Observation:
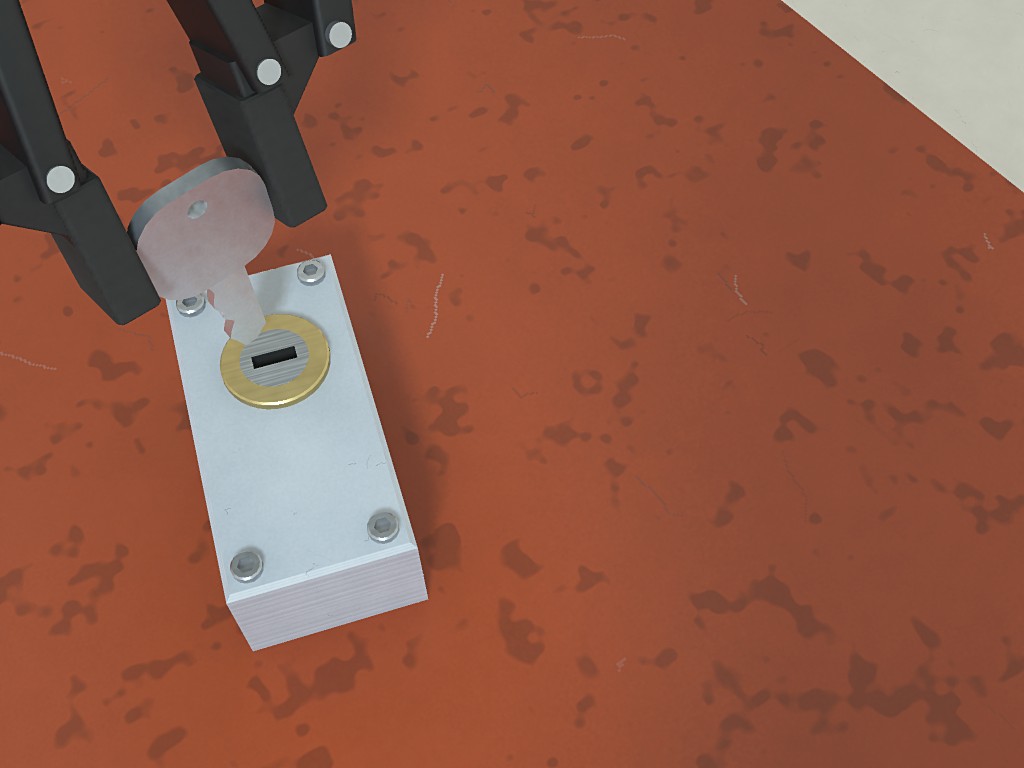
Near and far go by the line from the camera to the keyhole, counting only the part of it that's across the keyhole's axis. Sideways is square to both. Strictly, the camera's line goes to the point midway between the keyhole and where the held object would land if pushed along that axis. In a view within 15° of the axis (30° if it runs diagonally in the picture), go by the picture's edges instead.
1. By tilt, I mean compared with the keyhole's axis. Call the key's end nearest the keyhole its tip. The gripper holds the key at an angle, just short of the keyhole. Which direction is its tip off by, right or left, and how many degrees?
Right, 2 degrees

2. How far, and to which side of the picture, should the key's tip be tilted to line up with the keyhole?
2° to the left

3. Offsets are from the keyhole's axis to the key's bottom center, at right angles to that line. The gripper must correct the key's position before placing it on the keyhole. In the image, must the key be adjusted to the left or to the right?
To the right

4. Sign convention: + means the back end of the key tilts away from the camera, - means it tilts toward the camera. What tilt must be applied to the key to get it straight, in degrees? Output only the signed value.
+2

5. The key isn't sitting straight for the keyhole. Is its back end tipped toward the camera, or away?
Toward

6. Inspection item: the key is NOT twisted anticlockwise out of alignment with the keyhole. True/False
False

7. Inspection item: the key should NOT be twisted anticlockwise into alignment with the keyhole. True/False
True
